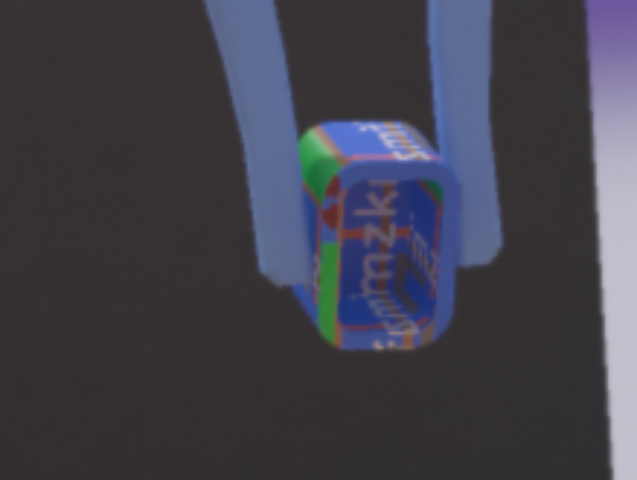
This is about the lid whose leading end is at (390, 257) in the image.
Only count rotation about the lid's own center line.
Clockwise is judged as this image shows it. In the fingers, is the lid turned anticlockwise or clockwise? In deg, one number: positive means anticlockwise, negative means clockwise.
-5
